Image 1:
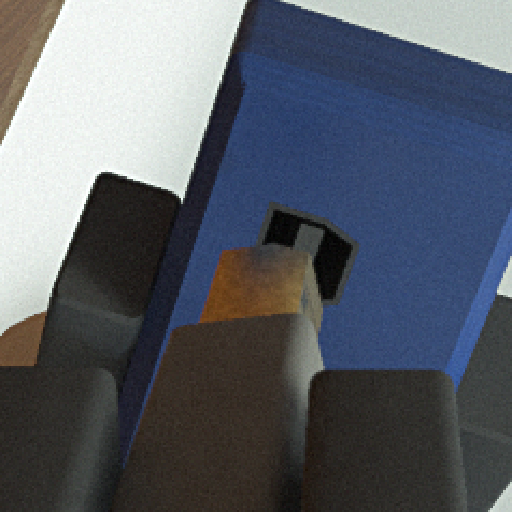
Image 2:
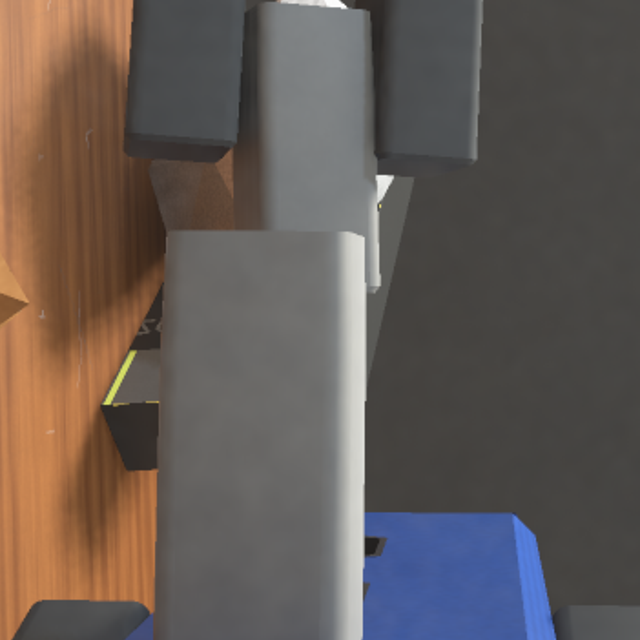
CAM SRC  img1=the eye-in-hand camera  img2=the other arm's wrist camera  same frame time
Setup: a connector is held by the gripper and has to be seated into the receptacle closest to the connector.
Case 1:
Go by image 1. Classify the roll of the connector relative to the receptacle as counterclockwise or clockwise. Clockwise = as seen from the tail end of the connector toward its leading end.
Counterclockwise

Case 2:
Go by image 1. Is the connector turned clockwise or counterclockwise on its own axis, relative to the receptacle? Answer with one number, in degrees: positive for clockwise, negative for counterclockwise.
-29

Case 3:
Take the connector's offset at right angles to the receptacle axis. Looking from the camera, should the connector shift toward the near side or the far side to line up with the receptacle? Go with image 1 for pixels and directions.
Far side

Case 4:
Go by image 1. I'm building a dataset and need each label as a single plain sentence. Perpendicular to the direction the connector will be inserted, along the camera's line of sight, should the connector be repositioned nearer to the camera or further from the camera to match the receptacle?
It should be repositioned further from the camera.

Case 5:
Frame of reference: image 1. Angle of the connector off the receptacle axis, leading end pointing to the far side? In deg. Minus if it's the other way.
0

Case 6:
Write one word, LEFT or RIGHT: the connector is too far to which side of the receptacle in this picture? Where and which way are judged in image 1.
LEFT
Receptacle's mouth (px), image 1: (302, 260)
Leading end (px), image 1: (274, 284)
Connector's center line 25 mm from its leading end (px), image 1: (223, 495)
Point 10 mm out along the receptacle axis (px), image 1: (292, 325)
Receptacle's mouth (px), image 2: (332, 546)
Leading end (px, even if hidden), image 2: (309, 426)
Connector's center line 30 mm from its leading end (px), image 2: (302, 102)
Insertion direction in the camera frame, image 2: [0.00, 1.00, -0.09]
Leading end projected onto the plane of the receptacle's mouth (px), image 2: (308, 537)
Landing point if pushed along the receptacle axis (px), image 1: (285, 222)
